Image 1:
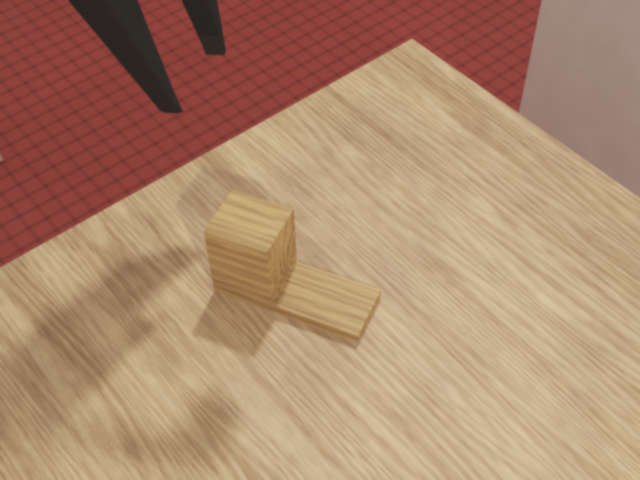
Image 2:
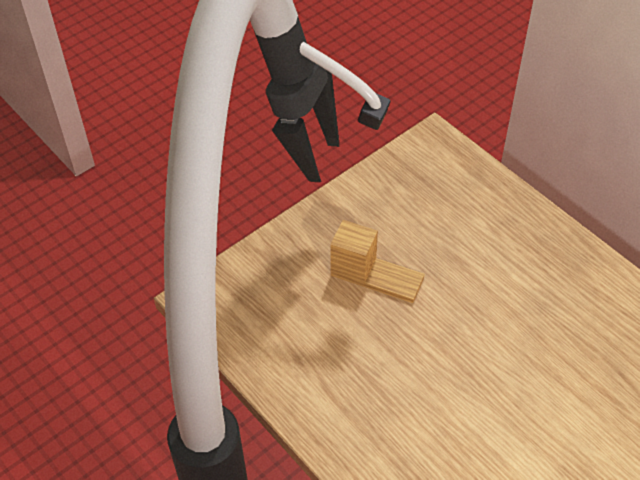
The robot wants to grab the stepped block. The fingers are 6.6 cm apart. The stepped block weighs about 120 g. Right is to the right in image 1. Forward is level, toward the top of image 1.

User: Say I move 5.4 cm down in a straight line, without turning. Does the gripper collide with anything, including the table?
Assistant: No
